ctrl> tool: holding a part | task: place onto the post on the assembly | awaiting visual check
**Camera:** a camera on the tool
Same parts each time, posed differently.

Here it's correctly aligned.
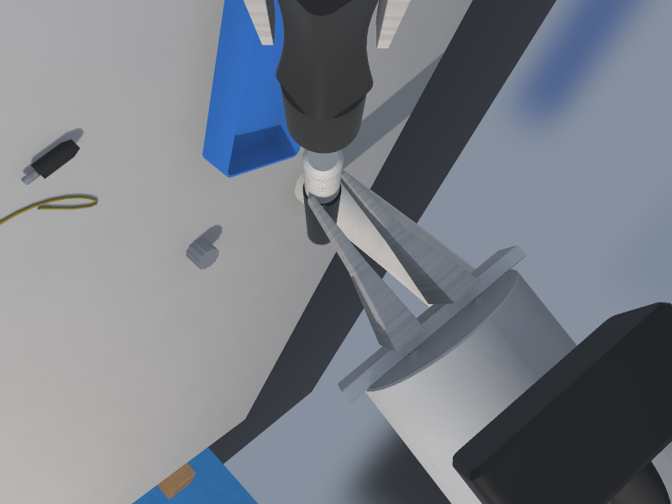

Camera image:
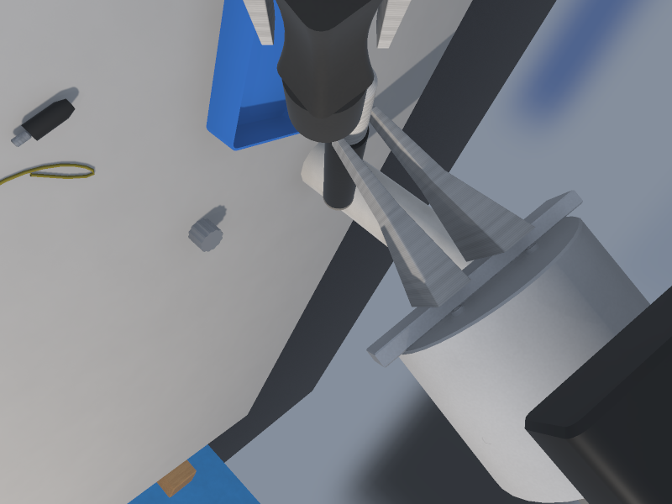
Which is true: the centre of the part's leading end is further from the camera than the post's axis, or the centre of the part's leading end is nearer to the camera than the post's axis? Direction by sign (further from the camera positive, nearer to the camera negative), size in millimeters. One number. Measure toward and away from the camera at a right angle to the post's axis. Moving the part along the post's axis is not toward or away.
-12
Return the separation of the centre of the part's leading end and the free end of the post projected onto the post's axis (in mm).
1

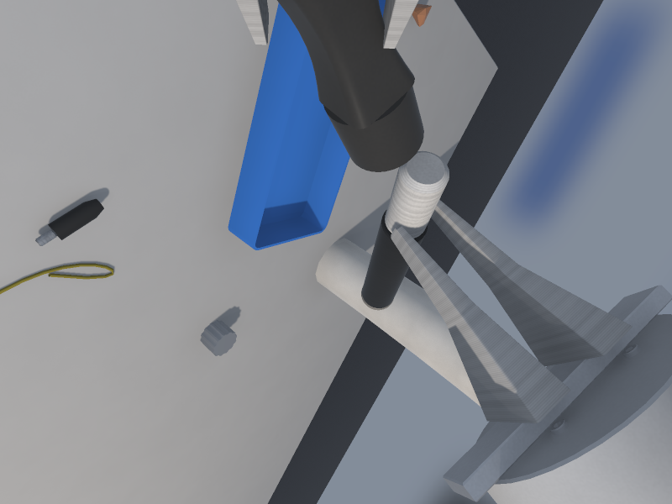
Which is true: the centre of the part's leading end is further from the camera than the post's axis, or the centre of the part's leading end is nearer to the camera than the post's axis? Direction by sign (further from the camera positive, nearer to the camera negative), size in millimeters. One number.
3
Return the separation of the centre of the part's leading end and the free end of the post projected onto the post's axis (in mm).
5

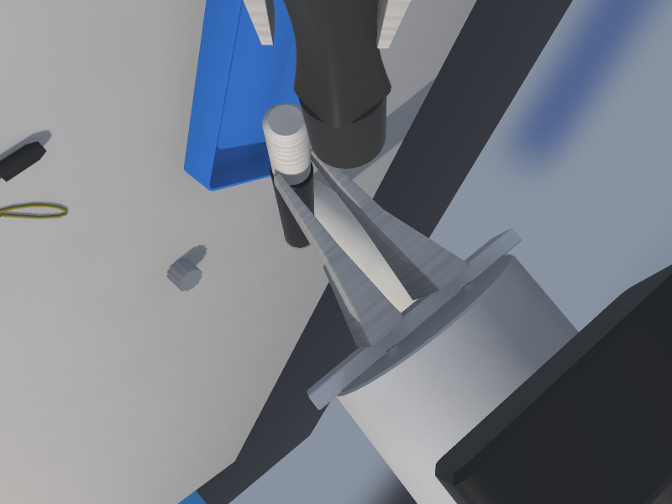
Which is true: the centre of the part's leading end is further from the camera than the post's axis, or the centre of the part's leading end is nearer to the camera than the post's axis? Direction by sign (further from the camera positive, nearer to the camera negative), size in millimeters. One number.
-11
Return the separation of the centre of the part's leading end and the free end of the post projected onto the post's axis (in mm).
8

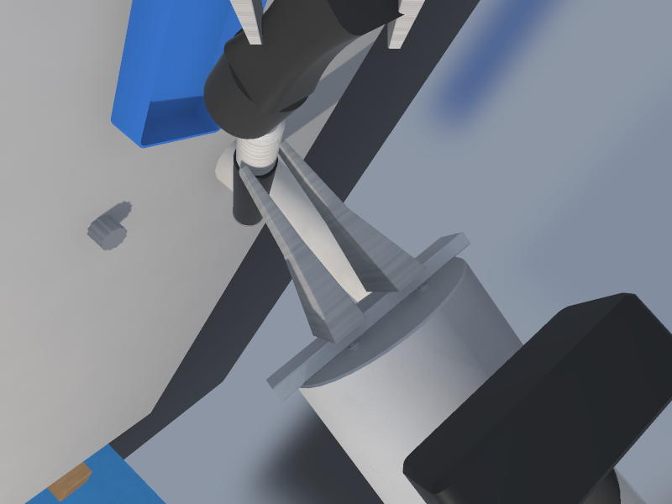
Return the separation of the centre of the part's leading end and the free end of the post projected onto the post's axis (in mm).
9
